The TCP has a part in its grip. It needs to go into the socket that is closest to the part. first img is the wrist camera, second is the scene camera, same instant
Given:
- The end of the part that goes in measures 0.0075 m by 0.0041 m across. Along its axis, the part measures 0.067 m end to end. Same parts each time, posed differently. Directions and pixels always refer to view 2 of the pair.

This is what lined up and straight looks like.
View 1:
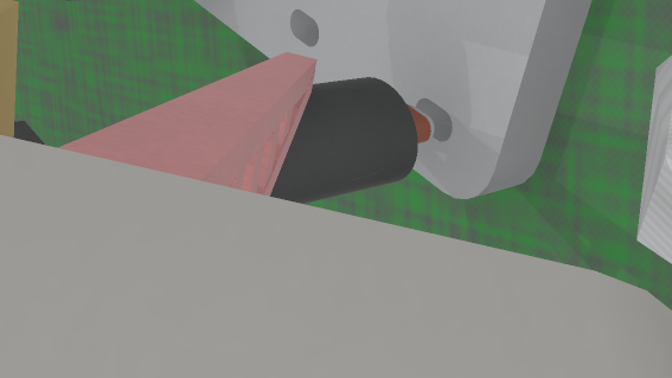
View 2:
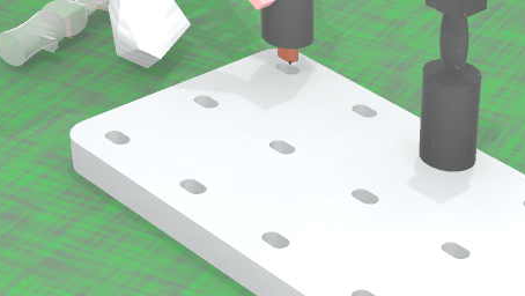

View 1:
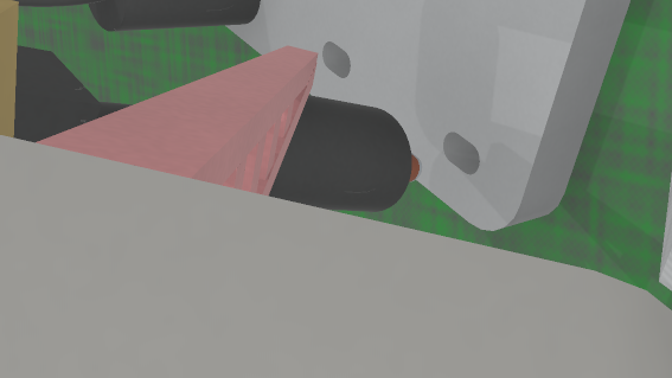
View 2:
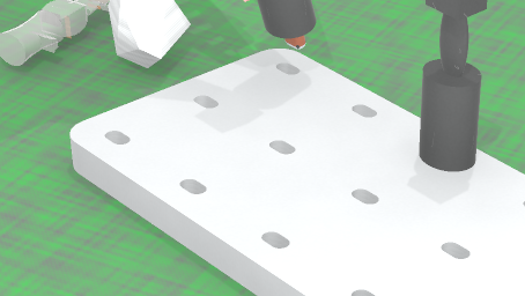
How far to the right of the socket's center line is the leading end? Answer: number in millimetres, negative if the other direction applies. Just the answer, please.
2.6
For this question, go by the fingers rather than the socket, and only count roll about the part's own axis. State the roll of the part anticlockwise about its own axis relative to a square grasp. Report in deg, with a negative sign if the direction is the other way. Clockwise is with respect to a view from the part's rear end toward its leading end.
0
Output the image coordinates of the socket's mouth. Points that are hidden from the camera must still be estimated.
(287, 68)
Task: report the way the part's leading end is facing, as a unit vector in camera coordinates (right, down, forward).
[0.15, 0.66, 0.74]
